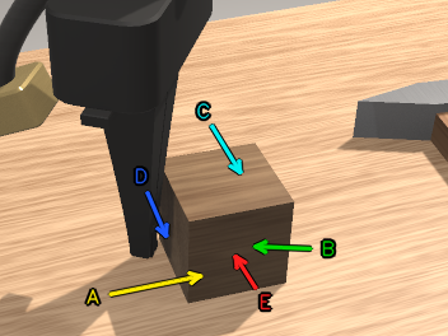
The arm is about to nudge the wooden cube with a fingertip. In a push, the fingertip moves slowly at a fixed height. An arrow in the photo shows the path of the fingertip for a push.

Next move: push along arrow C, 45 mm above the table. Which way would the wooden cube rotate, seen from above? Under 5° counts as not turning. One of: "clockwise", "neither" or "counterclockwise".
clockwise

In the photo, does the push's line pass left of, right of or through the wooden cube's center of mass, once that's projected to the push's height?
Right of it

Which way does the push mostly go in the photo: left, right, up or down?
down

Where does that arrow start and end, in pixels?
From (212, 126) to (240, 172)
